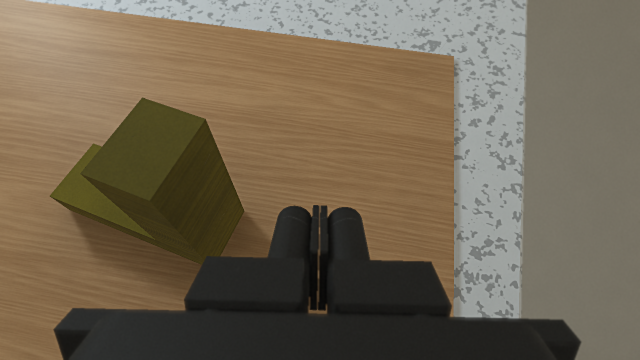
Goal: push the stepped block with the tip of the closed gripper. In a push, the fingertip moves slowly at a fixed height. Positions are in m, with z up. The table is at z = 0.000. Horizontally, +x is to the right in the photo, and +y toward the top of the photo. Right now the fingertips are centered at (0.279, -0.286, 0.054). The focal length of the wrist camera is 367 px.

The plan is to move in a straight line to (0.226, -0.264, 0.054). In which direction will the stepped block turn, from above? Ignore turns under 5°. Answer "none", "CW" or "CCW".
none
